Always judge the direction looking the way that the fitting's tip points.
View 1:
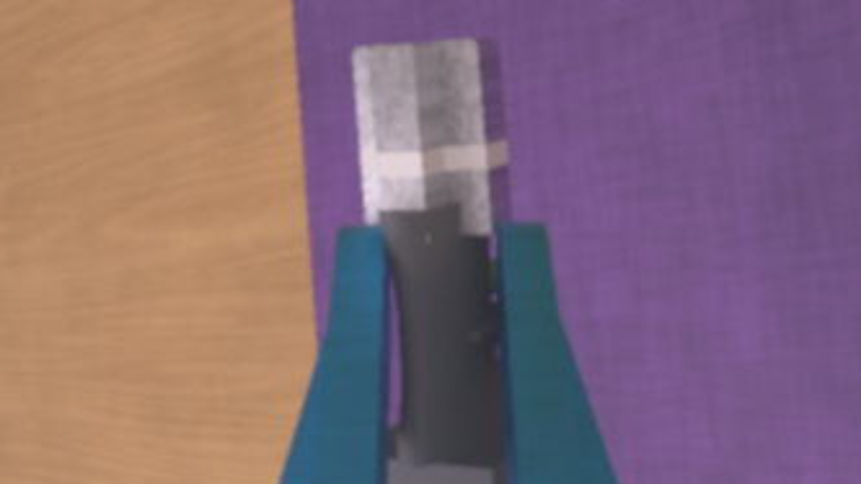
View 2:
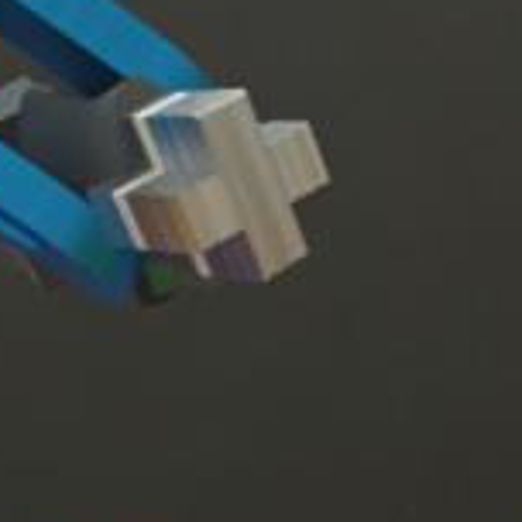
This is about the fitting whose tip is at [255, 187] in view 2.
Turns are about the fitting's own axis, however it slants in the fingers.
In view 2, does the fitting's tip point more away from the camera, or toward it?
Toward

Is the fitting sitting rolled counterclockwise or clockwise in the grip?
Counterclockwise

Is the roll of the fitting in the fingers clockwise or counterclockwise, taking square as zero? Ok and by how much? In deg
28 deg counterclockwise
